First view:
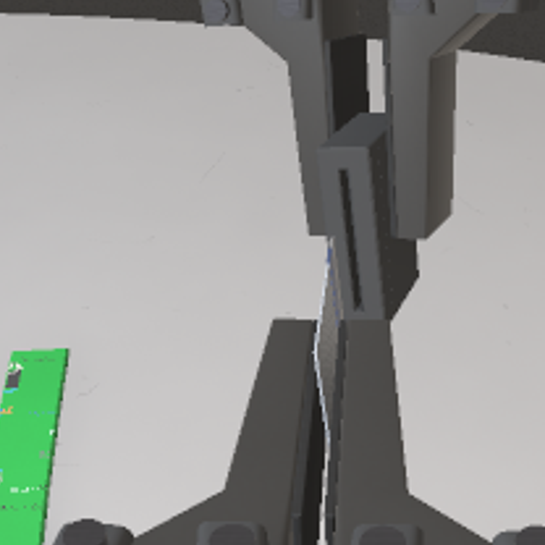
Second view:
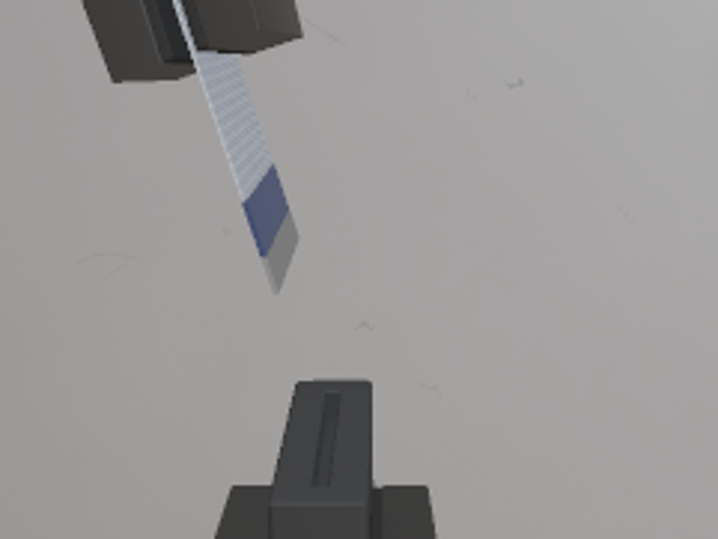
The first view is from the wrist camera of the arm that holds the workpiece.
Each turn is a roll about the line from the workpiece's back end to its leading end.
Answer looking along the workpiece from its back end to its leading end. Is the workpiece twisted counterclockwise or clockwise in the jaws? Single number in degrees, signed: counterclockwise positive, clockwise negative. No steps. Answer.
6
